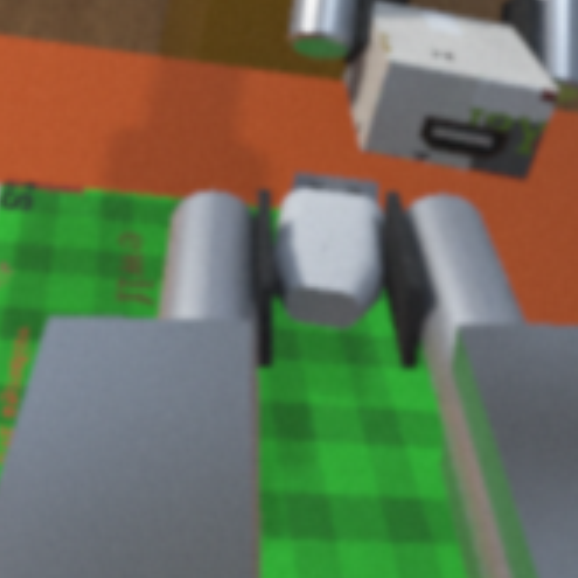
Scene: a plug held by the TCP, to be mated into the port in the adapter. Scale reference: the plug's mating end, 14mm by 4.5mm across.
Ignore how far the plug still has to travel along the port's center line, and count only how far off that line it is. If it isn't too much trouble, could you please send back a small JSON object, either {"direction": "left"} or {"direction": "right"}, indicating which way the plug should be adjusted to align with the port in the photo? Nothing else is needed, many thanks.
{"direction": "right"}
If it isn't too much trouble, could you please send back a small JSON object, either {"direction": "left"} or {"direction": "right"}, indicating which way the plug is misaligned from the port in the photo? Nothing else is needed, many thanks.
{"direction": "left"}
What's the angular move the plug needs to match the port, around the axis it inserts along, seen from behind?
10 degrees clockwise
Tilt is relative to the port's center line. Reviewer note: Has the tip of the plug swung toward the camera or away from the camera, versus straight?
The tip has swung 5° away from the camera.
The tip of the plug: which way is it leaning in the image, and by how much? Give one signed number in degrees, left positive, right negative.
-8°
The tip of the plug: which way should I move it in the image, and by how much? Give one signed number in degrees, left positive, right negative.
8°
